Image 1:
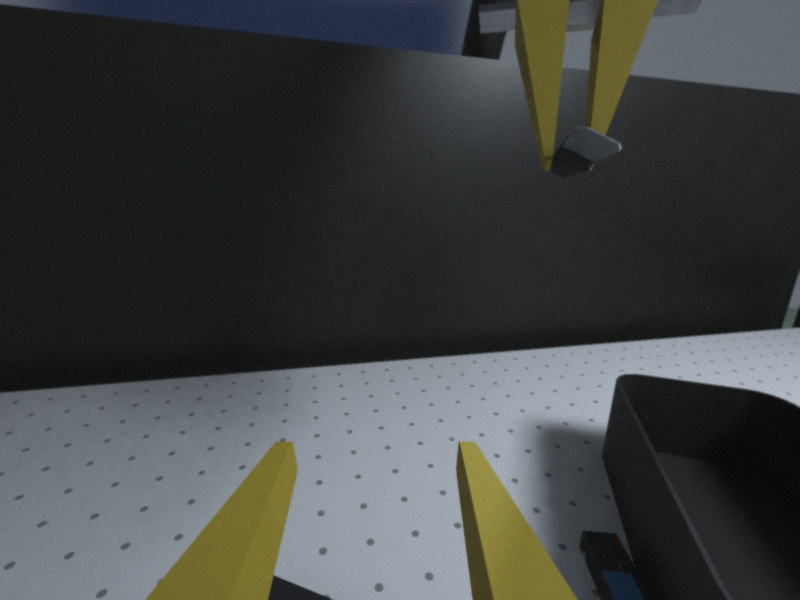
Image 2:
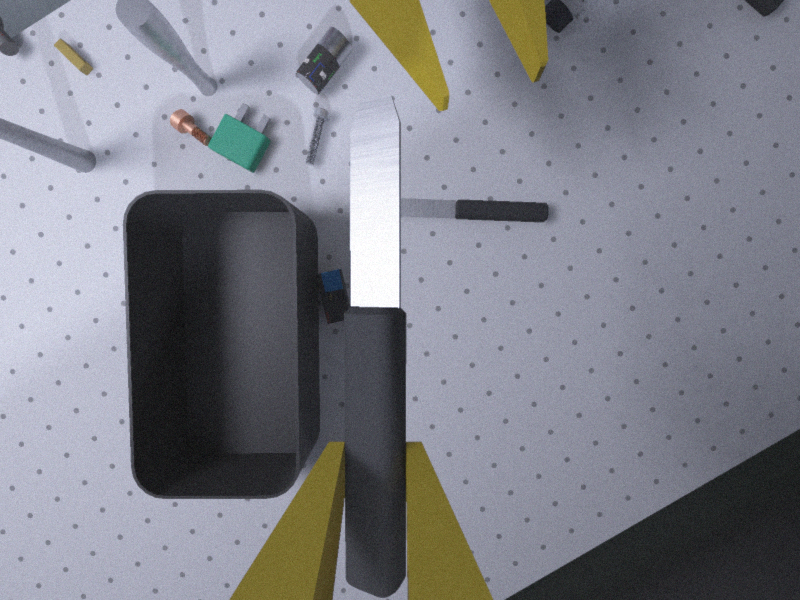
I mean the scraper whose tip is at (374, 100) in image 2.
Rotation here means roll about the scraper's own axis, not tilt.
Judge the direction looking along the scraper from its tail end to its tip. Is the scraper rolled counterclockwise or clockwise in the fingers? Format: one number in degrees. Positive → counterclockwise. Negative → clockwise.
26
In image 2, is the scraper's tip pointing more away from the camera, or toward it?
away
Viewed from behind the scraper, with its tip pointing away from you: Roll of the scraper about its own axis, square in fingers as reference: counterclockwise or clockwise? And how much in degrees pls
counterclockwise, 26 deg
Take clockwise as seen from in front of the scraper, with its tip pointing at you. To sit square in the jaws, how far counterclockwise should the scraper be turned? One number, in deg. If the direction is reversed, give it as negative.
26
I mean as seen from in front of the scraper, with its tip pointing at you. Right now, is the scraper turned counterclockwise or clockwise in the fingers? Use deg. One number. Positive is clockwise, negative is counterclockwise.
26
